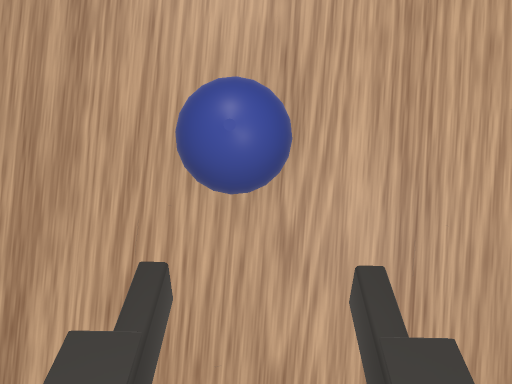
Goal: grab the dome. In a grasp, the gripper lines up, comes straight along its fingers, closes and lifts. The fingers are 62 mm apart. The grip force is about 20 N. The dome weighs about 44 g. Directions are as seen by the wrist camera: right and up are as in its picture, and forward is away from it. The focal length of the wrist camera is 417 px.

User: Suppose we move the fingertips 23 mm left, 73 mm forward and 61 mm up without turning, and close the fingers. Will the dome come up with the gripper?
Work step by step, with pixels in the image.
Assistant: Open fingertips: (155, 134) and (275, 136)
Their height above the table: 21 mm
Way in: a finger hits the dome at (276, 152).
Answer: No

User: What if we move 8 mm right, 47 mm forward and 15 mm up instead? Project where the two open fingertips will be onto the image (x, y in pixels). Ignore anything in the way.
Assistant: (208, 226) and (345, 229)

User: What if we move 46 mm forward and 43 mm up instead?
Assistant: (191, 164) and (327, 166)
